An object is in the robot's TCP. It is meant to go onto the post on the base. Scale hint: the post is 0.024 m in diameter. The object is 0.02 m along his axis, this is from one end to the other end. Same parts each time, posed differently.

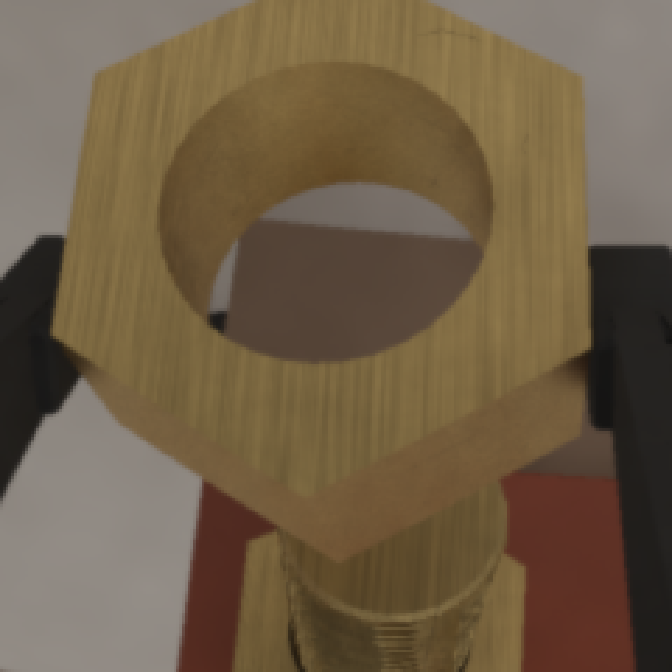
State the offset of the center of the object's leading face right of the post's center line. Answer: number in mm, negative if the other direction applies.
-5

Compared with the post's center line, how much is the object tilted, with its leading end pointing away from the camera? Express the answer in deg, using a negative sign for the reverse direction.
3

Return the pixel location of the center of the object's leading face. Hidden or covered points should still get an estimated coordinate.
(352, 311)

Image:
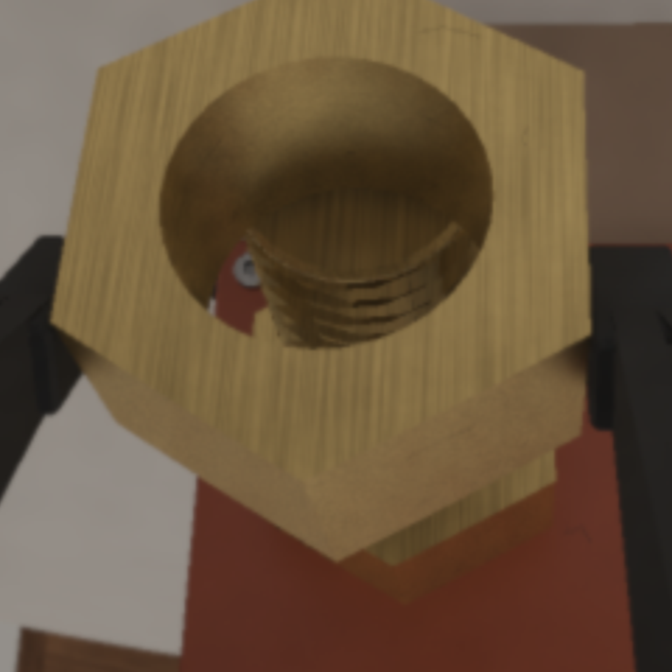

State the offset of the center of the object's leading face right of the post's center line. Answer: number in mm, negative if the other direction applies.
-3

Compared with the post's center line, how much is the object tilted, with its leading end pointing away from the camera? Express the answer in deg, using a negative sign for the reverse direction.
0

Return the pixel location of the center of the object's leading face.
(352, 313)
